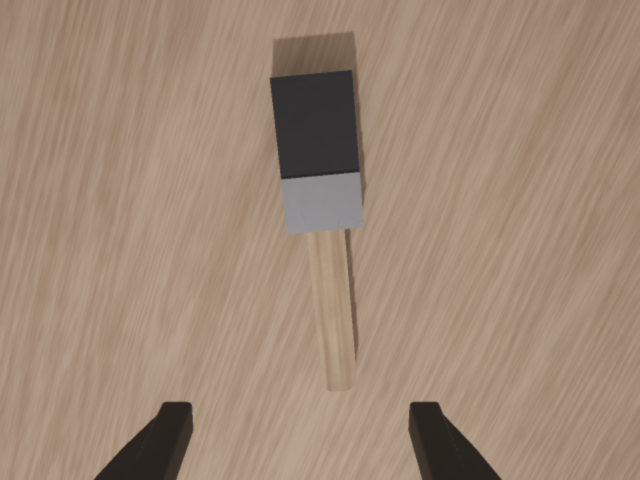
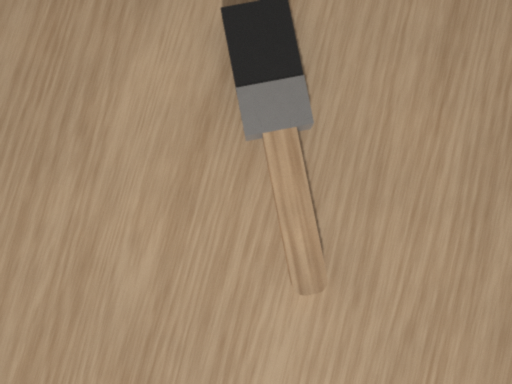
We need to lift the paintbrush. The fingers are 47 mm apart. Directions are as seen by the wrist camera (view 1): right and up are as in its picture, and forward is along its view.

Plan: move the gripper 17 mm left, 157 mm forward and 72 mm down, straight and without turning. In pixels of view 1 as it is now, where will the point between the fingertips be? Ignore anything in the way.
(277, 460)

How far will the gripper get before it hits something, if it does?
All the way
